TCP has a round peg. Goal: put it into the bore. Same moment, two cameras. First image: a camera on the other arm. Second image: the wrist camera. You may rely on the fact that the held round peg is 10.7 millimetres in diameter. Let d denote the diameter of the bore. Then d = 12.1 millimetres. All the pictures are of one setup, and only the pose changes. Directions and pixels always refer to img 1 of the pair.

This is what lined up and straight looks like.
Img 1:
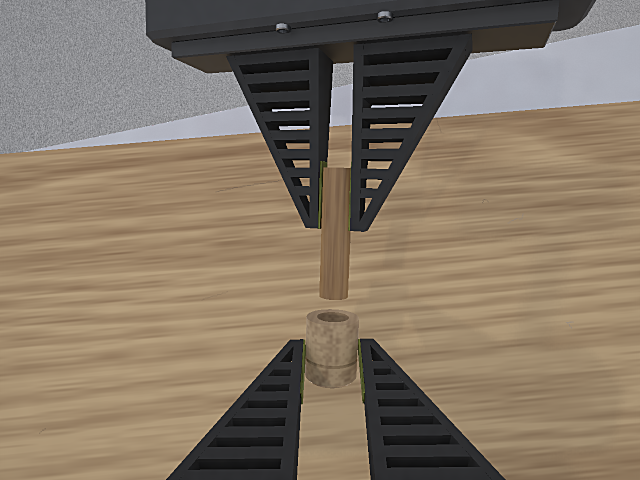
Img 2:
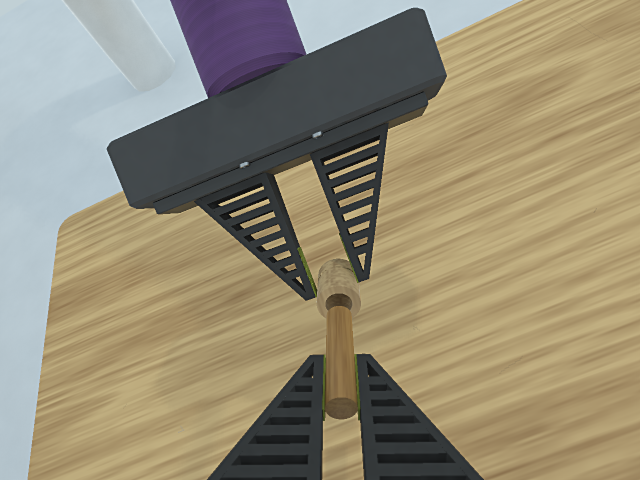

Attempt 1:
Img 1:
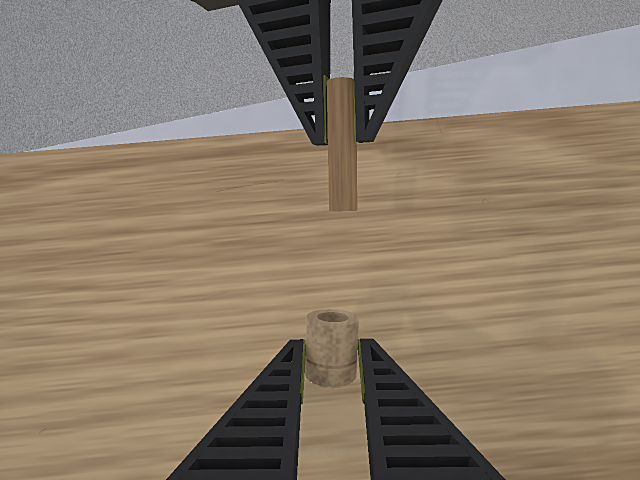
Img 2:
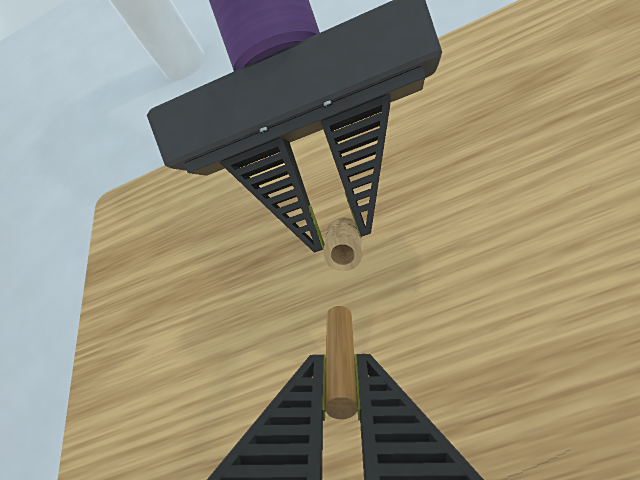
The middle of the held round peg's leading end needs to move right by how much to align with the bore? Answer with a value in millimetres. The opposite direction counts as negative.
-2.4
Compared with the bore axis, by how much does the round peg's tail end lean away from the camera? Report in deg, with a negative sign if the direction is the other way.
1
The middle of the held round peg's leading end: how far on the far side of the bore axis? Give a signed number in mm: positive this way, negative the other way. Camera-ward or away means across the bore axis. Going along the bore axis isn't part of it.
6.5
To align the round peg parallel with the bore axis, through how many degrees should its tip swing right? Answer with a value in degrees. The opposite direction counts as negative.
-3
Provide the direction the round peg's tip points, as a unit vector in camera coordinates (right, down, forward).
[0.02, 0.99, 0.11]
